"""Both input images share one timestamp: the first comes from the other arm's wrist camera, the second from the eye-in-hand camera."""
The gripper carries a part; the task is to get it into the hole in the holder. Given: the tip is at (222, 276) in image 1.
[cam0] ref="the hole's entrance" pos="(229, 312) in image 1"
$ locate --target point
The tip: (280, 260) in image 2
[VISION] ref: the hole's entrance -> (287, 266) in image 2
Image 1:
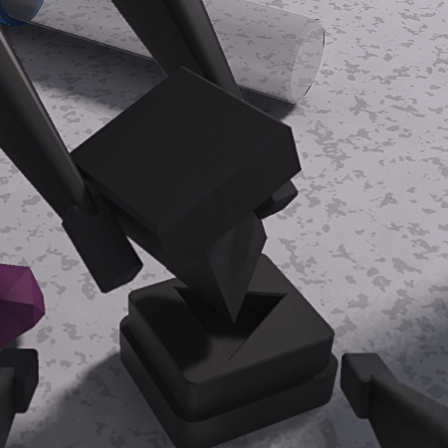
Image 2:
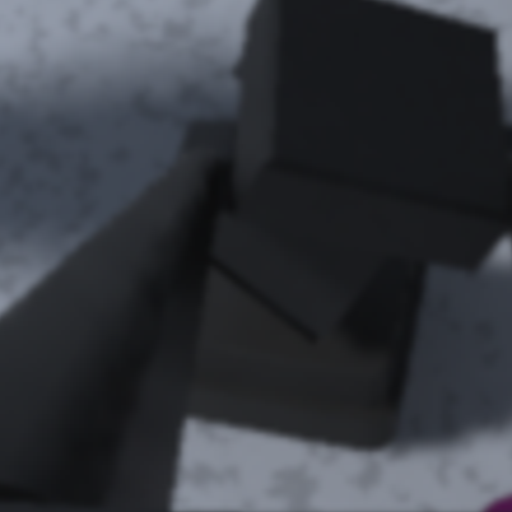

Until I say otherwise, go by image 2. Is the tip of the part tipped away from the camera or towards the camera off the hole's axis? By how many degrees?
away, 4 degrees
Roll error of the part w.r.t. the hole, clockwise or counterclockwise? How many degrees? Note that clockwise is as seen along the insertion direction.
counterclockwise, 11 degrees
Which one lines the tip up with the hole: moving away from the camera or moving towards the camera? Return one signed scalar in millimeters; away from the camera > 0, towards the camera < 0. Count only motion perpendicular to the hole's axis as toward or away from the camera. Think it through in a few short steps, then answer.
Image 2: tip at (280, 260), hole at (287, 266)
Image 1: tip at (222, 276), hole at (229, 312)
Let g be the gap along the axis, d the offset away from image 2's camera, and s the offset to the right in image 2
s ≈ -0.9 mm
In image 2 it looks 1.0 mm out along the axis: 0.58 g + 0.81 d = 1.0
In image 1 it looks 7.6 mm out along the axis: 0.74 g - 0.47 d - 0.49 s = 7.6
Solving: g = 7.2 mm, d = -3.9 mm
So: +3.9
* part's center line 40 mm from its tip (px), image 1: (169, 140)
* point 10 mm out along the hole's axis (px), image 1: (232, 277)
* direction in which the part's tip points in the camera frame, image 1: [0.30, 0.60, 0.74]
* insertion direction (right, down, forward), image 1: [0.00, 0.75, 0.66]
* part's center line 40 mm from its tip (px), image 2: (392, 87)
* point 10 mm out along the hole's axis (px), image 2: (286, 225)
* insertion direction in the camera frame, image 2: [0.01, 0.72, 0.70]
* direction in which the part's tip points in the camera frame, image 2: [-0.33, 0.63, 0.70]
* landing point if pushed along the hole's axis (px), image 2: (281, 289)
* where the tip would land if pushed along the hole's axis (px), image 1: (220, 301)
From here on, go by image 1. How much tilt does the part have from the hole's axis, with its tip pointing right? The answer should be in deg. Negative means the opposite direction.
+16
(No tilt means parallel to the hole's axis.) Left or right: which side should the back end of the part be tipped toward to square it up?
Right
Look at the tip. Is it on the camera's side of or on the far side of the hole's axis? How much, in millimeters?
far side, 3.4 mm
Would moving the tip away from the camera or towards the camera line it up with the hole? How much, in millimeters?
towards, 3.4 mm
